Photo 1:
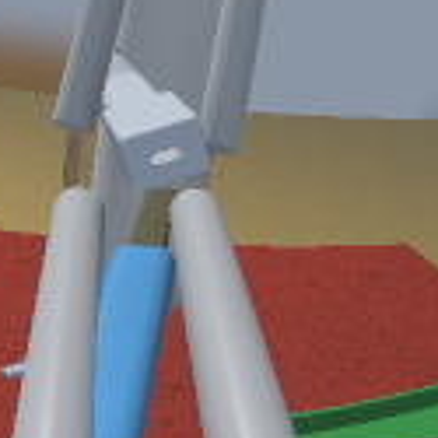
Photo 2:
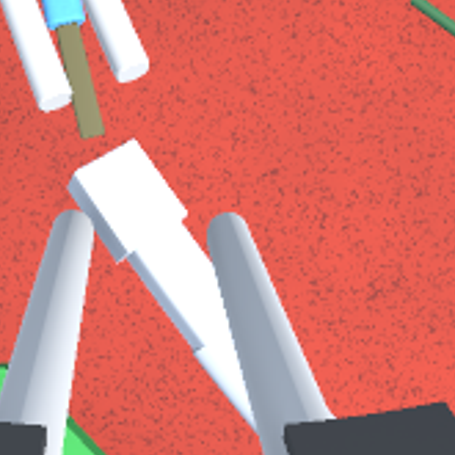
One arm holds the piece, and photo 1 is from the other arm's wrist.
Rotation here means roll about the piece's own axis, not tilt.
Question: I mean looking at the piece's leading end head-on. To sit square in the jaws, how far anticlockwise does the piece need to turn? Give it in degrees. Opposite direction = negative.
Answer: -16
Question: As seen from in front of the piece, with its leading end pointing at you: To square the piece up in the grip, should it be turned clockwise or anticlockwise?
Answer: Clockwise
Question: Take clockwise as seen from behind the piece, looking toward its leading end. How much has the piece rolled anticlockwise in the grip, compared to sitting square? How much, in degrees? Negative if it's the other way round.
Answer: -16
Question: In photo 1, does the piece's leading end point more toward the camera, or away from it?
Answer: Toward
